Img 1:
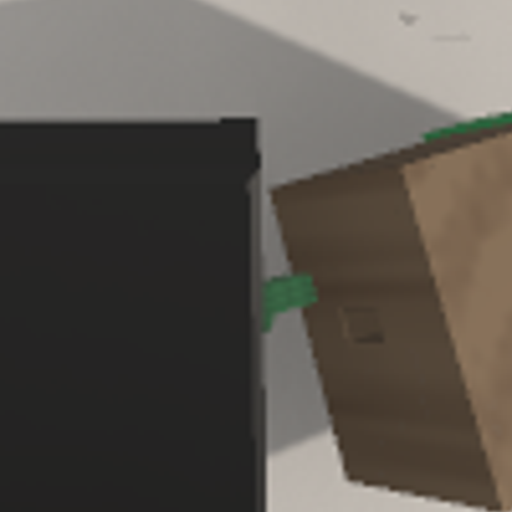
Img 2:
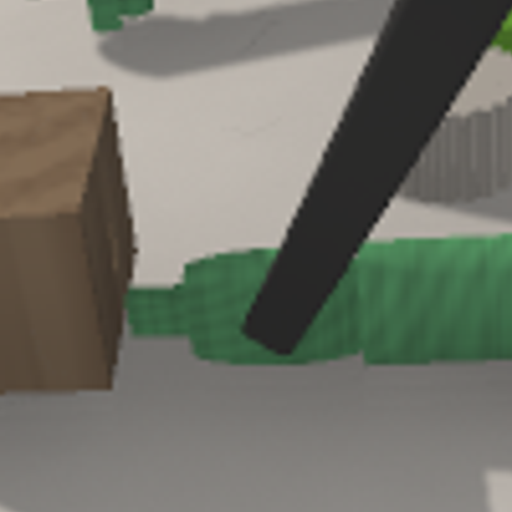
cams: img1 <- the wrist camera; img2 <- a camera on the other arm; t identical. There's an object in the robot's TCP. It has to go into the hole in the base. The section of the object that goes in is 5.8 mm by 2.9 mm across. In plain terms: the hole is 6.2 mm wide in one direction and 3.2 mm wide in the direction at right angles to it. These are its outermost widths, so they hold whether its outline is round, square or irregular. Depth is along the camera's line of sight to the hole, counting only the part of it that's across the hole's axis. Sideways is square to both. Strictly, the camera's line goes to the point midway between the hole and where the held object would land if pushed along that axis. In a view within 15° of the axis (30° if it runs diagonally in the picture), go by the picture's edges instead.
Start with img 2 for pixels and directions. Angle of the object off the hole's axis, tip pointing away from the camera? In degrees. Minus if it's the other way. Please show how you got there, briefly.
If it were straight, the object would be seen about 80° from end-on
It's seen about 79° from end-on
Its tail end leans 80 - 79 = 1° closer to the camera, so its tip points farther from the camera
Final answer: 1
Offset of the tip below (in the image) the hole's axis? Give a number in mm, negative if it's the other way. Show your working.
Tip at [130, 312], hole at [112, 247]
Gap along the axis ≈ 1.7 mm
Pushed straight in, it lands at [116, 313]
Its miss has a component of 66.2 px down in the image
Scale that way ≈ 8.03 px/mm
Offset = 66.2 / 8.03 = 8.2 mm
Final answer: 8.2
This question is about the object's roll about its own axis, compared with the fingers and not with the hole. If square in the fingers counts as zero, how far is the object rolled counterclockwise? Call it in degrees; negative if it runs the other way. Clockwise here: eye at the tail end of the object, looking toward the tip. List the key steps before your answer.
Across its tip, its midline runs from [126, 293] to [133, 331]
Square in the fingers, that would run from [128, 289] to [131, 335]
So it's rolled about 28° counterclockwise
Final answer: 28
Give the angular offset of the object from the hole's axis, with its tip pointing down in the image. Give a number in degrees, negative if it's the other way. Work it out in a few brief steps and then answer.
Tip at [130, 312]
30 mm back along its center line: [374, 303]
If it were straight, that would be at [374, 298]
The difference has a component of 4.9 px down in the image
At about 8.17 px/mm, that's 4.9 / 8.17 = 0.6 mm
Its tail end leans asin(0.6 / 30) = 1° that way, so its tip points up in the image
Final answer: -1
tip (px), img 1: [300, 287]
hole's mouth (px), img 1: [361, 326]
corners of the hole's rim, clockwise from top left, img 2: [110, 219], [117, 260], [114, 274], [107, 233]
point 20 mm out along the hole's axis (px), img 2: [274, 237]
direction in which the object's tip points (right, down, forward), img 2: [-0.99, 0.05, 0.13]
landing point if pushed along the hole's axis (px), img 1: [313, 283]
